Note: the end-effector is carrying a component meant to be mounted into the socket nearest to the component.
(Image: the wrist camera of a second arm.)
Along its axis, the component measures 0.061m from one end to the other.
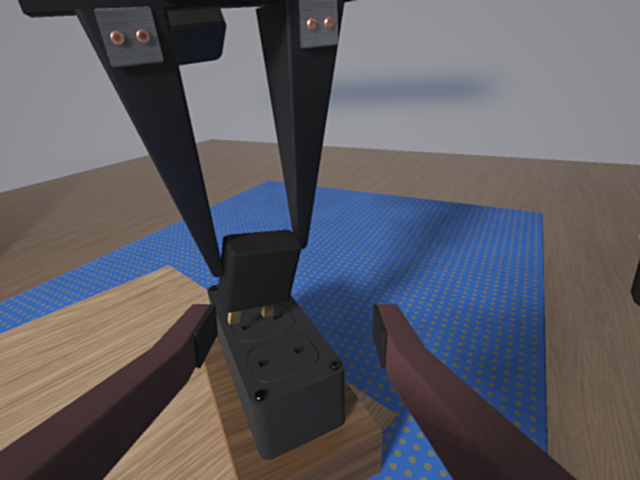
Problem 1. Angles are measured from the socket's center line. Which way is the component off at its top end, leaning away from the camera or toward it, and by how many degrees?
Toward the camera, 12°

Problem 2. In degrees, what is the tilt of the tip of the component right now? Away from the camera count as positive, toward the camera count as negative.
+12°

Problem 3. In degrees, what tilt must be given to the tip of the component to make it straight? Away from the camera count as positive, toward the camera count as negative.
-12°

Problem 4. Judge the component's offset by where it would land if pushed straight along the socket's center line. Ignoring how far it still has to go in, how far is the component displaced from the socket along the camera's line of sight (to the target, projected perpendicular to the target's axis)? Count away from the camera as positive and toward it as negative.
-6.3 mm

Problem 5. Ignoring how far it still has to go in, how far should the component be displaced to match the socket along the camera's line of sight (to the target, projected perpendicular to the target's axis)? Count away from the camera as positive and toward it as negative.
+6.3 mm

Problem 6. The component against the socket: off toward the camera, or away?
toward the camera

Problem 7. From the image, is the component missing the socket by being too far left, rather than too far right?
Yes

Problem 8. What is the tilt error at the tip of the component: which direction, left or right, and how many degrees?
Left, 13°

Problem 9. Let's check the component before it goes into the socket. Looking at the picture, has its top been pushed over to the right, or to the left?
Right
